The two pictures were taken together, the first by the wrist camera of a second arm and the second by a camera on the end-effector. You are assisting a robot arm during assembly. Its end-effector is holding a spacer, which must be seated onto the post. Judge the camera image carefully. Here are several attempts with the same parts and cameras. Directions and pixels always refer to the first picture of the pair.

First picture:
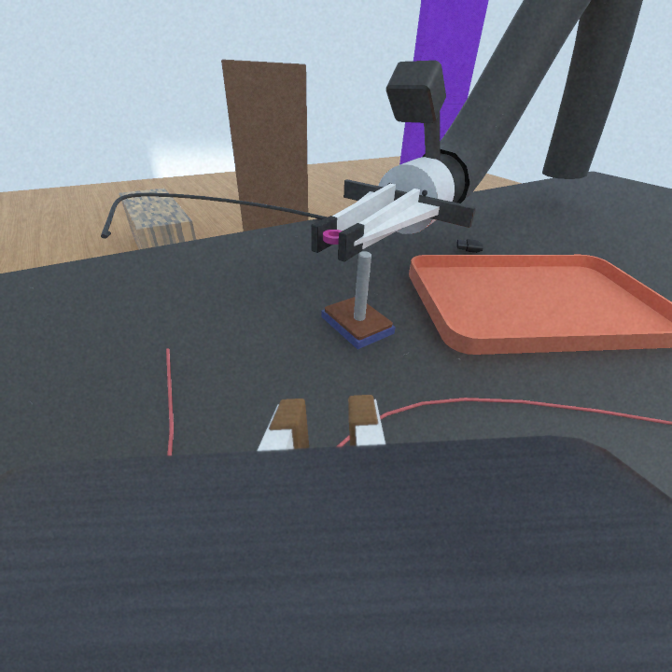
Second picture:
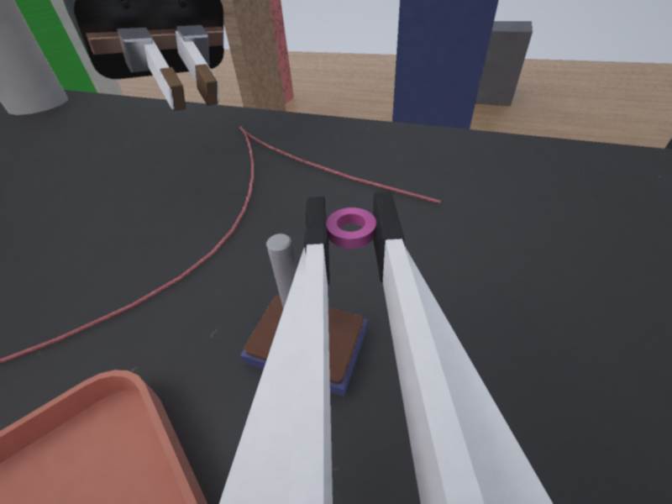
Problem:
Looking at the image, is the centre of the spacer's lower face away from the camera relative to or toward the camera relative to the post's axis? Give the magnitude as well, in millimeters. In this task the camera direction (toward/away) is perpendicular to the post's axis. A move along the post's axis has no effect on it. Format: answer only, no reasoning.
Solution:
away, 13.9 mm
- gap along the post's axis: 2.6 mm

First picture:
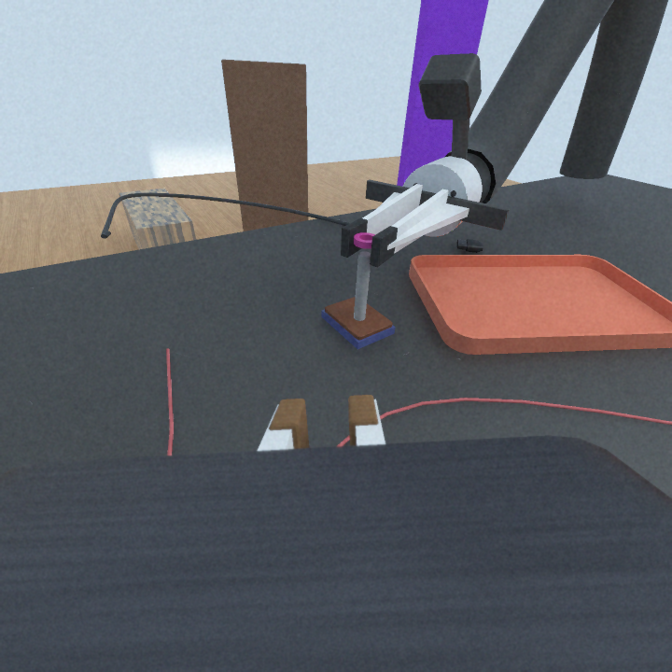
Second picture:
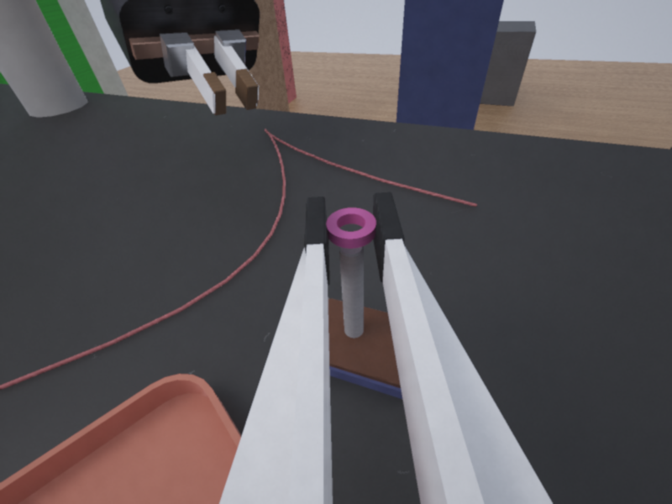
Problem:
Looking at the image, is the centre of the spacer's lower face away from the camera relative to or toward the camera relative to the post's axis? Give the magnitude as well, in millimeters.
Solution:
away, 0.2 mm
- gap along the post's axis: 6.8 mm

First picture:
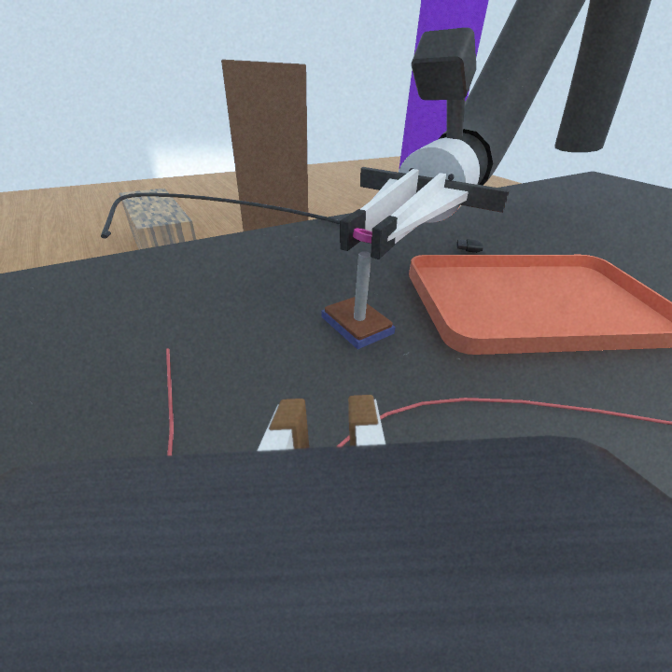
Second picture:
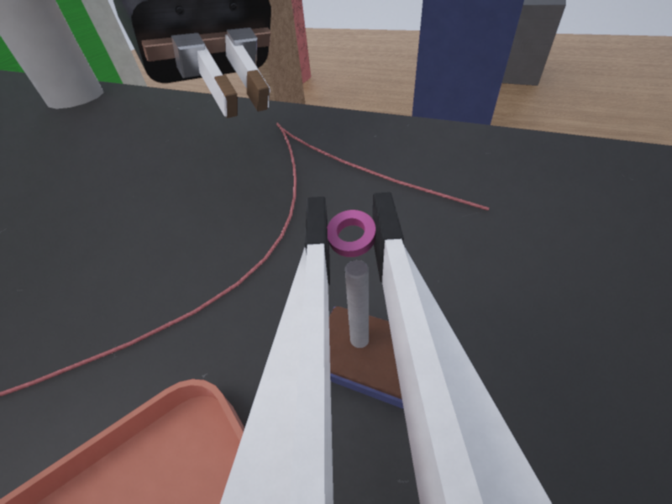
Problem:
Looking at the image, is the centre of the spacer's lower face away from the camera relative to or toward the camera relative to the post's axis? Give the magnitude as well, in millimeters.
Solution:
toward, 4.2 mm
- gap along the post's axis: 11.6 mm

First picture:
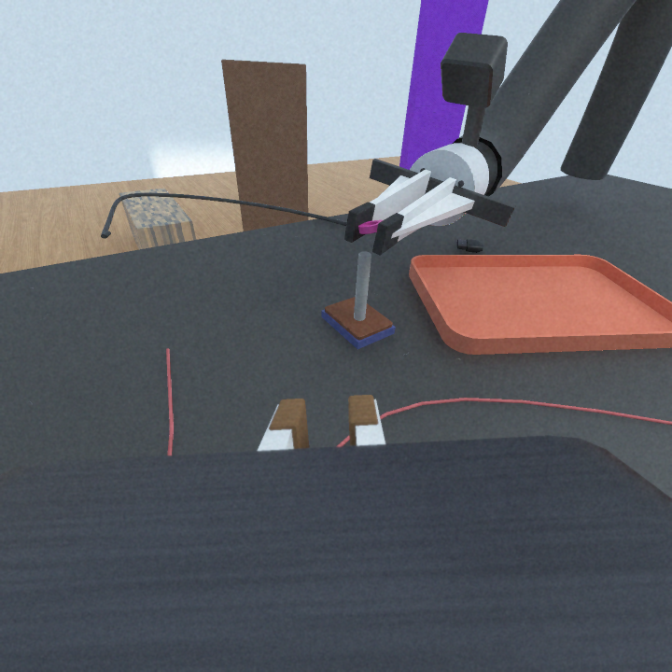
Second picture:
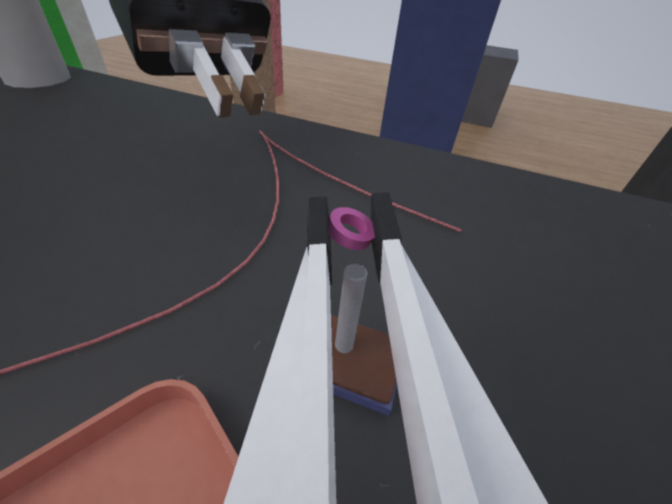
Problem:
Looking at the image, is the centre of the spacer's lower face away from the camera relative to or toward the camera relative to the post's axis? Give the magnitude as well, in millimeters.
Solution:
toward, 3.1 mm
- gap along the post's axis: 17.3 mm
